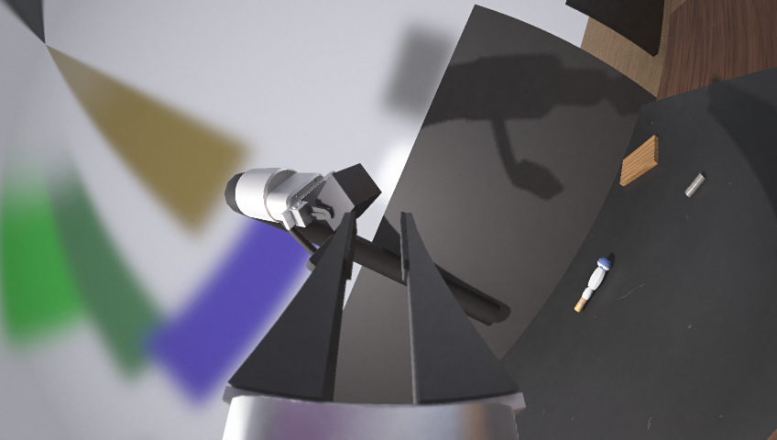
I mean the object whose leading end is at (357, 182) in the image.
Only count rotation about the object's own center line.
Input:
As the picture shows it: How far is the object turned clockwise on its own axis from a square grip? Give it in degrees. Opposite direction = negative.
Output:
15

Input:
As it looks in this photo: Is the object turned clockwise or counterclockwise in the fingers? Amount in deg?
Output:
15° clockwise
